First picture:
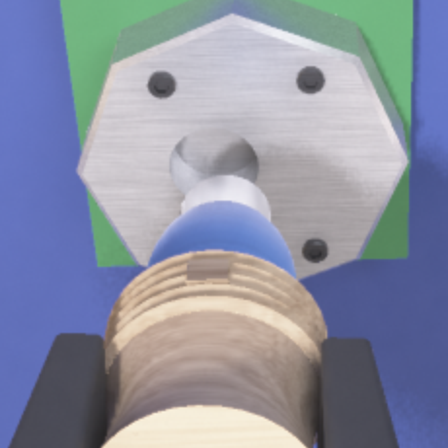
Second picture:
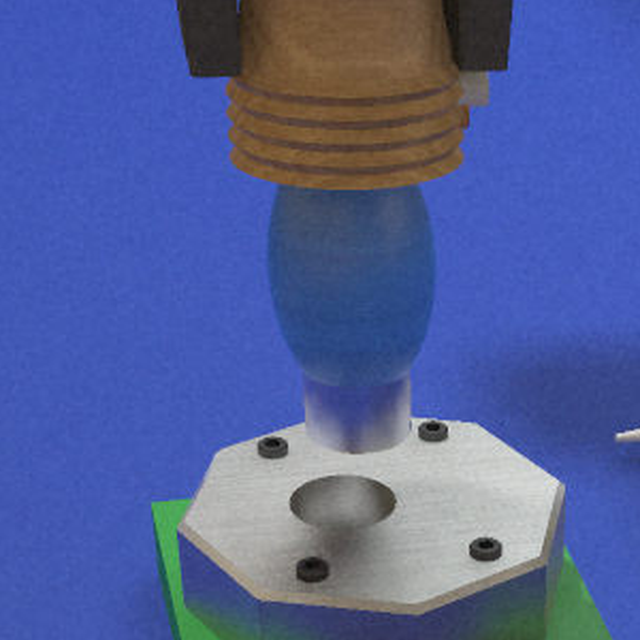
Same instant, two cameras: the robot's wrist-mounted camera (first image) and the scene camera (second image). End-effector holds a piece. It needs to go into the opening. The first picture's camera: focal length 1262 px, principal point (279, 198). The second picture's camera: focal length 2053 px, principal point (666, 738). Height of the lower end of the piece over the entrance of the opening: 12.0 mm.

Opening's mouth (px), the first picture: (214, 167)
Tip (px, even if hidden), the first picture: (225, 213)
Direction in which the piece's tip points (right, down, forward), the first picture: [-0.01, -0.45, 0.89]
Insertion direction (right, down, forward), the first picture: [0.00, -0.54, 0.84]
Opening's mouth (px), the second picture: (342, 501)
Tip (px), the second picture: (358, 433)
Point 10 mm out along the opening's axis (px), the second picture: (340, 441)
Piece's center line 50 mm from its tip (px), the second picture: (344, 75)
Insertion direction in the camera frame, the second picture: [-0.06, 0.79, 0.61]
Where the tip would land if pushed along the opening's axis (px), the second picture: (361, 506)
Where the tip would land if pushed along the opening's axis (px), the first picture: (228, 175)
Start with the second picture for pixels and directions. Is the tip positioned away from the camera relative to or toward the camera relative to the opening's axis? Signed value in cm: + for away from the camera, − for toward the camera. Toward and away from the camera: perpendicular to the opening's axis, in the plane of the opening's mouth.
-0.13
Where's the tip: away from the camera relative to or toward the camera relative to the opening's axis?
Toward
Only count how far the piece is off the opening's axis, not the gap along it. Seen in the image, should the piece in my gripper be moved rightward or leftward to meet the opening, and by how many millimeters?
Leftward, 2.7 mm
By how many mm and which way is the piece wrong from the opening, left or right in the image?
2.7 mm right
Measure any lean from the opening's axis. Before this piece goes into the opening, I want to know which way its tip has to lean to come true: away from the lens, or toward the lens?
Away from the lens
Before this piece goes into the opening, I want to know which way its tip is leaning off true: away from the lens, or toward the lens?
Toward the lens
